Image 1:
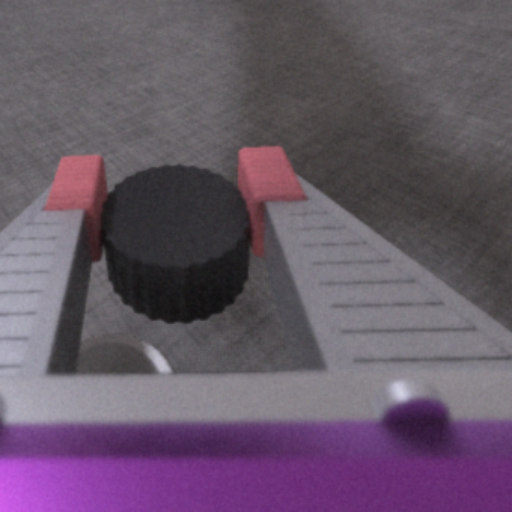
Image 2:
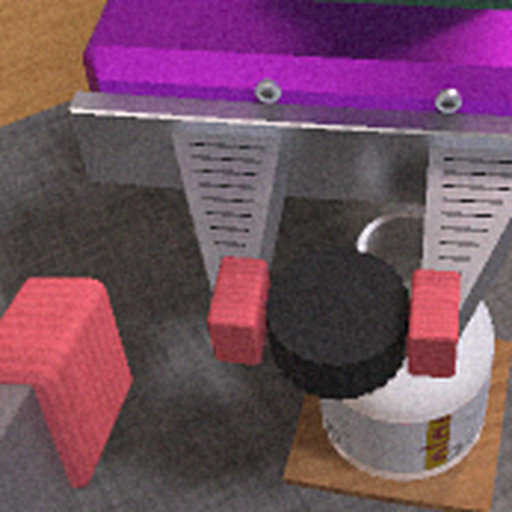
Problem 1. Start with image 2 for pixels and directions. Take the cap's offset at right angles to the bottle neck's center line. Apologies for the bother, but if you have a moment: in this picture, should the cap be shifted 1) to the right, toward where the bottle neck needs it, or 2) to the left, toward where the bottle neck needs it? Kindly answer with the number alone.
1

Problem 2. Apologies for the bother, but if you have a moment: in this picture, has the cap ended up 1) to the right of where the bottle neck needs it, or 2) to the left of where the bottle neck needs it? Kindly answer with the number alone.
2

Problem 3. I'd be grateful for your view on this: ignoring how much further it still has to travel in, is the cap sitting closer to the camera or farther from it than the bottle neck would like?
closer
